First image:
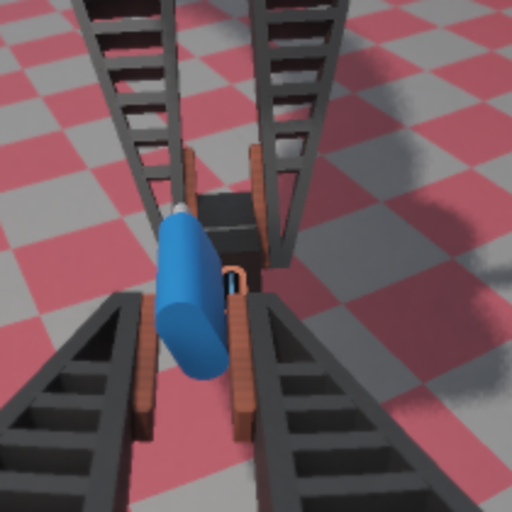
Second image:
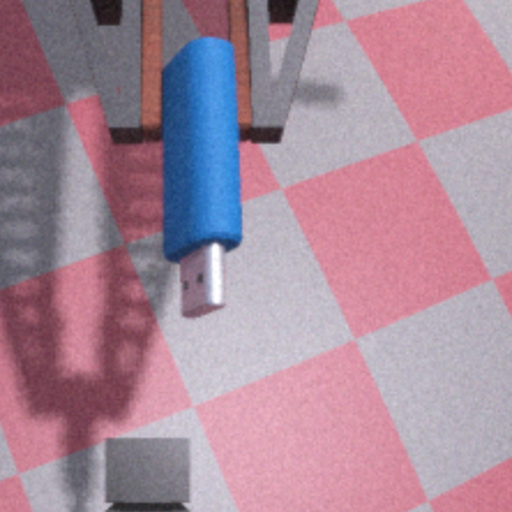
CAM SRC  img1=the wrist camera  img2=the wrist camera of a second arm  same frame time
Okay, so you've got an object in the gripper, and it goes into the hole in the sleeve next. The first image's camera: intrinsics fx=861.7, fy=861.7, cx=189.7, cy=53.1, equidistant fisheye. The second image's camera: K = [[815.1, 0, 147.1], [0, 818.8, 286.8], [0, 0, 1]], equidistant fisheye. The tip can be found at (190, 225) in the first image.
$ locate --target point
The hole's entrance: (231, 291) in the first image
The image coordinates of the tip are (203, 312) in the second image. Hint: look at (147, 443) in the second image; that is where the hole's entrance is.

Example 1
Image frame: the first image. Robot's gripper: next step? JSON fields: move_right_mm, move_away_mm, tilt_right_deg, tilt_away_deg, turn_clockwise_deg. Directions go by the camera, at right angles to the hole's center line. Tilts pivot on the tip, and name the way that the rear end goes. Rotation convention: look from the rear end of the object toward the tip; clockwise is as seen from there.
{"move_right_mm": 6.2, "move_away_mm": 21.4, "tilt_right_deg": 0, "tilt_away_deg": 2, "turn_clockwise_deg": 23}
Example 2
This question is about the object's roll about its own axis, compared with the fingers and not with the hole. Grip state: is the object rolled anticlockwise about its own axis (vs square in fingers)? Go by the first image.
Yes
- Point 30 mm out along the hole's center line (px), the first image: (241, 401)
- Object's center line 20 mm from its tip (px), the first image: (191, 293)
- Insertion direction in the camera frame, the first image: [-0.01, -0.31, 0.95]
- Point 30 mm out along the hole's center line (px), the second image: (147, 232)
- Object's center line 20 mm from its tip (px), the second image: (199, 146)
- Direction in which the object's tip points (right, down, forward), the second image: [0.00, 0.97, -0.23]
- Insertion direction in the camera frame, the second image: [0.00, 0.96, -0.27]
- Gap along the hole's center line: 13.0 mm
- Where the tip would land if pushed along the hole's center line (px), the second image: (204, 427)
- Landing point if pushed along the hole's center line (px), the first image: (189, 187)
